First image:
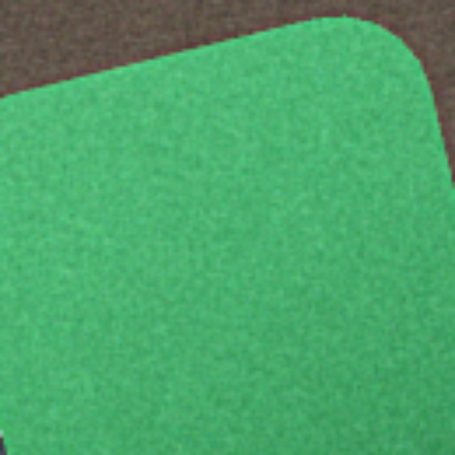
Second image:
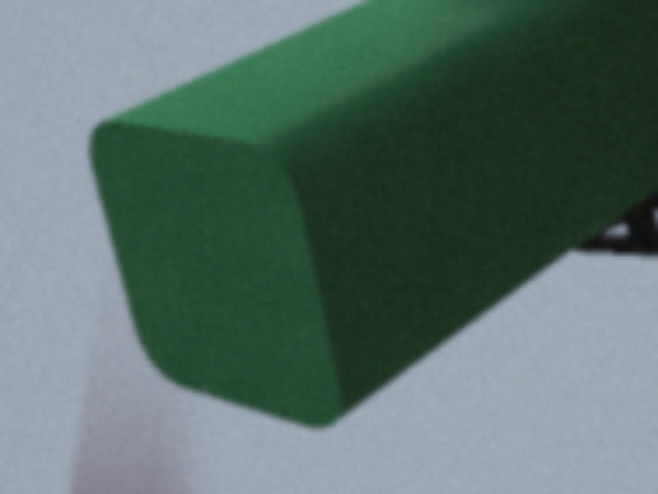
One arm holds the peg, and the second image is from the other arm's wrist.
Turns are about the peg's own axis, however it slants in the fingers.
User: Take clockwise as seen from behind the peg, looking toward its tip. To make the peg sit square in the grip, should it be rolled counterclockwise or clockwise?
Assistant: clockwise
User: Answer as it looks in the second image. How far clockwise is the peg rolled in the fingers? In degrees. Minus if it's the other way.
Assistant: 14
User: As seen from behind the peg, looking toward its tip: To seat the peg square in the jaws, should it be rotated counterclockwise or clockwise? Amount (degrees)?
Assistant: clockwise, 14°
